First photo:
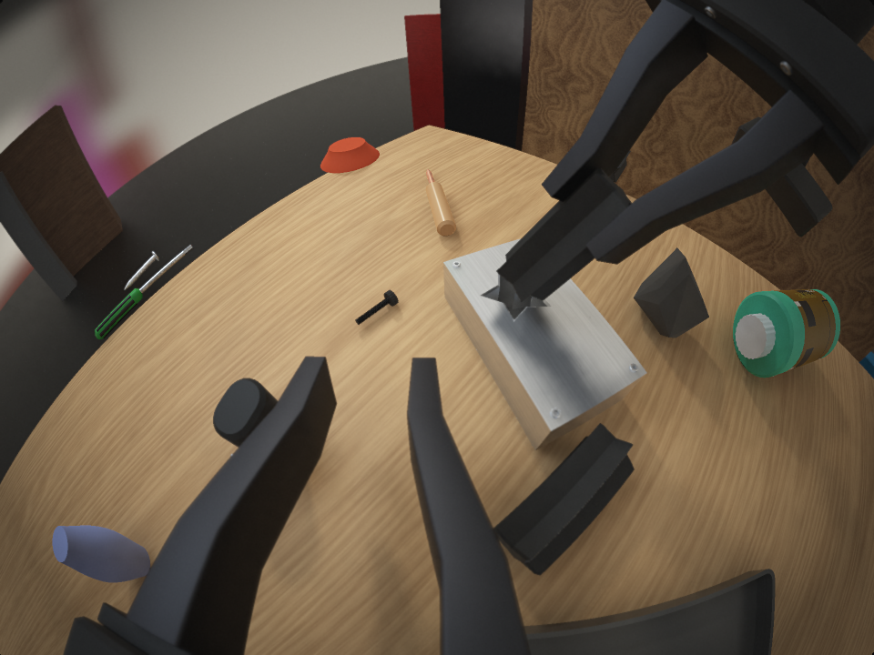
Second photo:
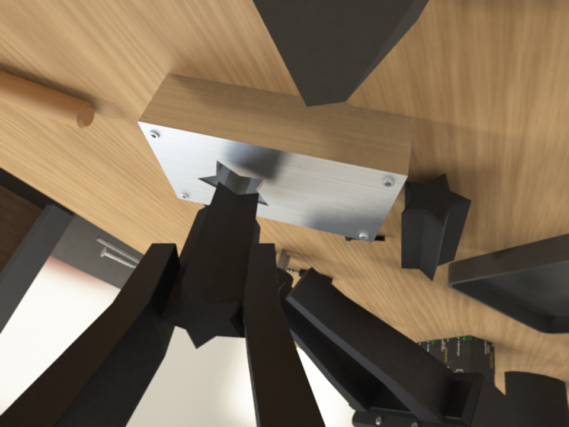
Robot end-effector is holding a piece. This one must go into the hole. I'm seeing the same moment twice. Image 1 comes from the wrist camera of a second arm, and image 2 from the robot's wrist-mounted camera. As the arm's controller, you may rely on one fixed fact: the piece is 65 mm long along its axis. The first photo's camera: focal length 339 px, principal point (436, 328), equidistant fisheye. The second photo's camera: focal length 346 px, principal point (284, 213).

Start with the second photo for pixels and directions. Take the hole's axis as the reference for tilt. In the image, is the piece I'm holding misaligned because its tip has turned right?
No
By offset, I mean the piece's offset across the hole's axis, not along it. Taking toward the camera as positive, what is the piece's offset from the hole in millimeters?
-1.2 mm
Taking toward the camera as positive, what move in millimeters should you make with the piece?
1.2 mm
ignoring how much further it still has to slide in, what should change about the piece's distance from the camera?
make it closer
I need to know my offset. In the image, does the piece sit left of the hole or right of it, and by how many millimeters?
Right of it, 2.4 mm
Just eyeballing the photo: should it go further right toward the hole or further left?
It should go further left.
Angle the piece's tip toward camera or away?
toward
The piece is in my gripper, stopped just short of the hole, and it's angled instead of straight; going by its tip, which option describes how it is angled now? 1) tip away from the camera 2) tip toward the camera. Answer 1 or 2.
1
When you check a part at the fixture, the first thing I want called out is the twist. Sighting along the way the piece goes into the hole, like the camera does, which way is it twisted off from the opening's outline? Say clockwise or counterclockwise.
counterclockwise
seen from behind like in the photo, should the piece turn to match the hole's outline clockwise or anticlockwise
clockwise
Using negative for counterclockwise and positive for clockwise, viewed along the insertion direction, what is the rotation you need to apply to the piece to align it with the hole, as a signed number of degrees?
+3°
